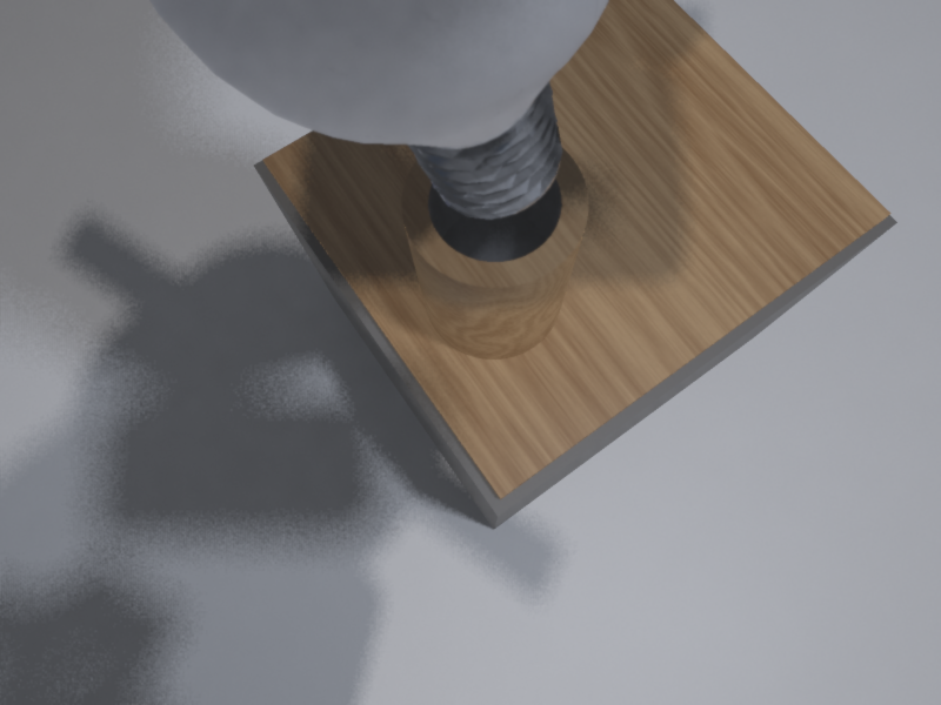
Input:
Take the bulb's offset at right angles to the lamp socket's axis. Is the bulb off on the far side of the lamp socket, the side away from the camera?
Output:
Yes
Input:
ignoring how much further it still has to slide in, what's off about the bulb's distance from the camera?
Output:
it's too far
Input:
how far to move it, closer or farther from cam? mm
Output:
closer, 3.0 mm
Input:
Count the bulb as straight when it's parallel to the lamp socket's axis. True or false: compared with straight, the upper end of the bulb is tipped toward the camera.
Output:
True
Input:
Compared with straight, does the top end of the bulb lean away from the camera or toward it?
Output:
toward
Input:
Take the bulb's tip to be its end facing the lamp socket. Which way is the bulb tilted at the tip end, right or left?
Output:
Right
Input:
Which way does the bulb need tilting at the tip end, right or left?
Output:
Left
